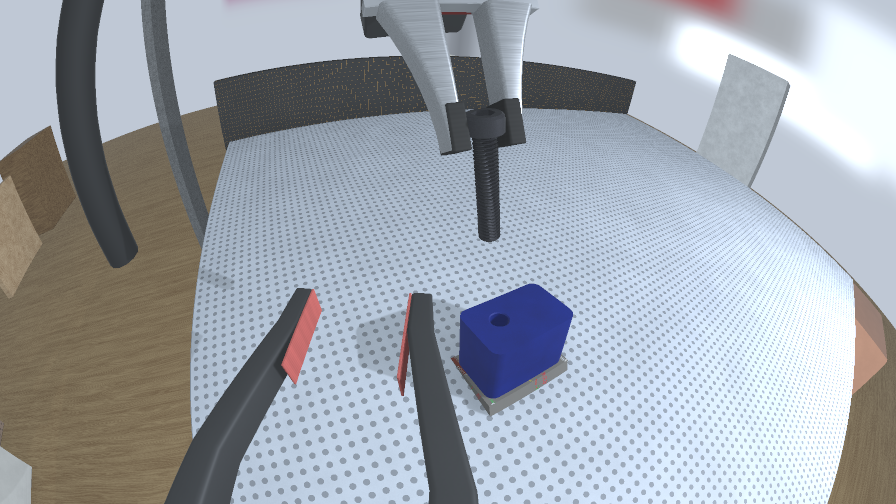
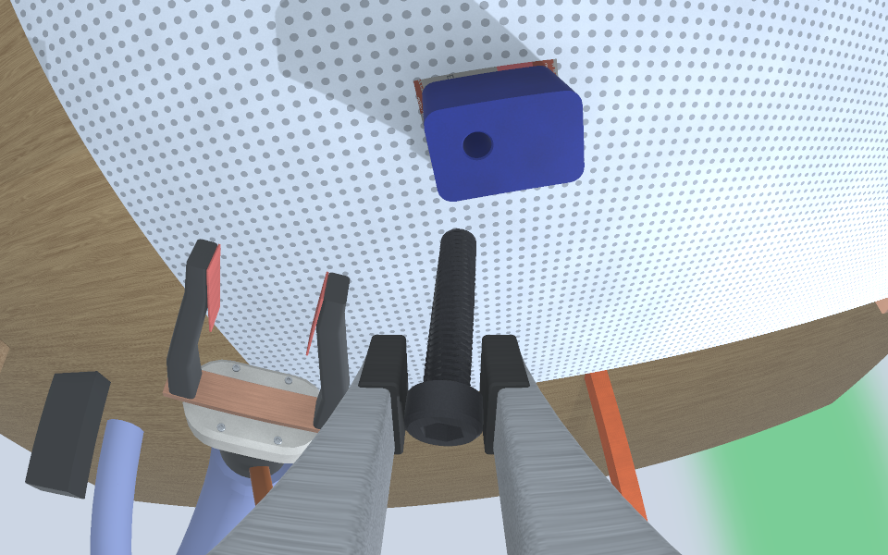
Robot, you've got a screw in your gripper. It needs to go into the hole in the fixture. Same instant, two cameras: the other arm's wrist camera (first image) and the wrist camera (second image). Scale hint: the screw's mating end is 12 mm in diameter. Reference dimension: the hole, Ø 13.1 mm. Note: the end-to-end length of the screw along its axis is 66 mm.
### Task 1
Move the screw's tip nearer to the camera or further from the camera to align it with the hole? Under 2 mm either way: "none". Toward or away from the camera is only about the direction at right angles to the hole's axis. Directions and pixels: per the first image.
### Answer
further

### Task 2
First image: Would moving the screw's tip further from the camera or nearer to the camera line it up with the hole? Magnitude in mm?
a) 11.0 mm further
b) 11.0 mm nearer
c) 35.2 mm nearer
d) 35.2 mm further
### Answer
a

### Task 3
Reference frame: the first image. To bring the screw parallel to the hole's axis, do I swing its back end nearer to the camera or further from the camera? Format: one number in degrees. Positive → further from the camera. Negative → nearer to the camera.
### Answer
9

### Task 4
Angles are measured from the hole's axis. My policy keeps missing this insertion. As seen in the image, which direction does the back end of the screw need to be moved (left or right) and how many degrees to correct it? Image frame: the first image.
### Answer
Right, 4 degrees

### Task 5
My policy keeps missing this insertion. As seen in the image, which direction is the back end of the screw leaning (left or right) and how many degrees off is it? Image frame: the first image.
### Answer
Left, 4 degrees

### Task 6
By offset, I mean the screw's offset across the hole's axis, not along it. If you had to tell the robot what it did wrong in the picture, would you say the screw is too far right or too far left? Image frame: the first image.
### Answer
I'd say it's too far left.

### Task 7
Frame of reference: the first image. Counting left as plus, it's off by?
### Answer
10.3 mm

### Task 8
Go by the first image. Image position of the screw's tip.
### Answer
[489, 235]

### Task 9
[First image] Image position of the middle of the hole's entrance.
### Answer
[499, 319]

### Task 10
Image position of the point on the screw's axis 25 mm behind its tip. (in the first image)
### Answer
[487, 194]

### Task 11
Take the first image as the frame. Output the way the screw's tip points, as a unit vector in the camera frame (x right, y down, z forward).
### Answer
[0.10, 0.77, 0.63]

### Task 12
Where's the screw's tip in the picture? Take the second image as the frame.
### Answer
[458, 241]

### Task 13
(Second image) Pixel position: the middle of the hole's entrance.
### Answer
[477, 145]

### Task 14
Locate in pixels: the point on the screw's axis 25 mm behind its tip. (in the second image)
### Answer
[453, 299]

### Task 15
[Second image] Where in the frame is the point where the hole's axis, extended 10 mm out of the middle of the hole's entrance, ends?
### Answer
[480, 154]

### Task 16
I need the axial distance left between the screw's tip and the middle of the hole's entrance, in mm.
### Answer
68.2

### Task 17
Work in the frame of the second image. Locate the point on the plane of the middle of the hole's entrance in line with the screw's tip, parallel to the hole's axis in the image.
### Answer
[445, 155]

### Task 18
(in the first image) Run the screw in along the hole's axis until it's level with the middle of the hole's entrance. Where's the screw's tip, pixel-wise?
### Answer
[482, 329]
